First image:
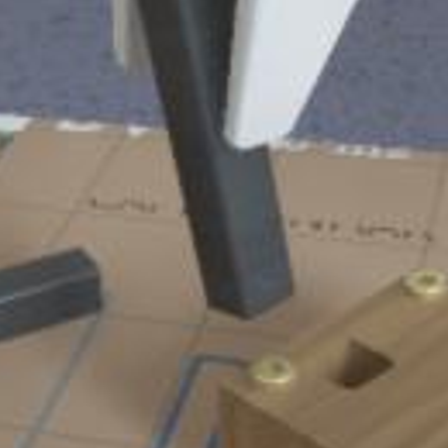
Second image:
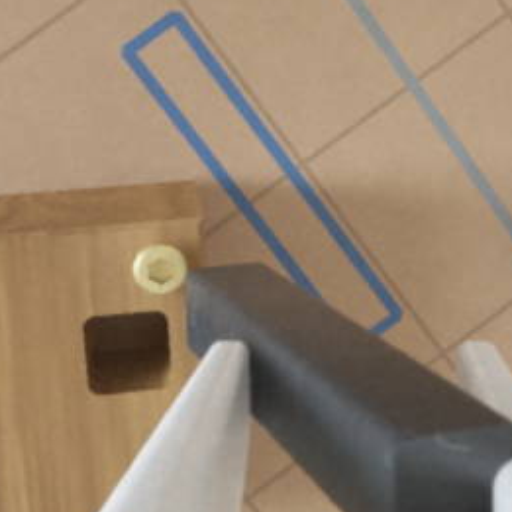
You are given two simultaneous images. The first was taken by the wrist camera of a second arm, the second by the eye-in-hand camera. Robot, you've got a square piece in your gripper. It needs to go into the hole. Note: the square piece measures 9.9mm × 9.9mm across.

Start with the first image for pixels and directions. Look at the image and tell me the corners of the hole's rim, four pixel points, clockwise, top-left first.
x=297, y=362, x=344, y=334, x=399, y=363, x=351, y=392
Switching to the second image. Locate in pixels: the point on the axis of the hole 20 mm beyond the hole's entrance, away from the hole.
x=126, y=421
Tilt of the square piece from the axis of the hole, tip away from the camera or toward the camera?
away
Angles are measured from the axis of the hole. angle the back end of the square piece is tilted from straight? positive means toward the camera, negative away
+5°
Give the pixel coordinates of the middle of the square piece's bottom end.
x=228, y=307
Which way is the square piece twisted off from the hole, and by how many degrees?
Clockwise, 2°
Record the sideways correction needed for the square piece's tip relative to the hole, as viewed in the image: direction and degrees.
Right, 11°
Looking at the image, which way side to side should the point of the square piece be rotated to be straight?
Right
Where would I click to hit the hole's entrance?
x=127, y=353
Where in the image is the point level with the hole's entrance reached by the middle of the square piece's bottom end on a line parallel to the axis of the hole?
x=223, y=283
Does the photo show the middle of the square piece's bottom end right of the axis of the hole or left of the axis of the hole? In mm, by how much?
right, 12 mm
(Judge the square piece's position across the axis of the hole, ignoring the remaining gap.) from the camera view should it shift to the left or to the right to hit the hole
to the left
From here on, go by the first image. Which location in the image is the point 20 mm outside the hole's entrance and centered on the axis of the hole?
x=357, y=241
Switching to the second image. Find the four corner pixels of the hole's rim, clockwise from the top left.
x=81, y=317, x=167, y=309, x=173, y=388, x=88, y=396
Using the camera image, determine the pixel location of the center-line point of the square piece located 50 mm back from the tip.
x=399, y=449
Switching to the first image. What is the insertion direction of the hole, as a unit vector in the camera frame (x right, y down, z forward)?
[0.06, 0.80, 0.59]
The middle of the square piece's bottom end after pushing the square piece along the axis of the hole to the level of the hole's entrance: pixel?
x=250, y=349
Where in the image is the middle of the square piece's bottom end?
x=251, y=298
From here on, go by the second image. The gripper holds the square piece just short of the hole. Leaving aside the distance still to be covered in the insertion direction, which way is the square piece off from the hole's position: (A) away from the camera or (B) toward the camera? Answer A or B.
B
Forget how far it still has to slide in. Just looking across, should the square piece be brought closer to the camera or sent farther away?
farther away
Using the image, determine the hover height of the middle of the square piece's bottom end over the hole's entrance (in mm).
9 mm
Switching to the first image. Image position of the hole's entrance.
x=348, y=362
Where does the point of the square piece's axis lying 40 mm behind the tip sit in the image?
x=193, y=26
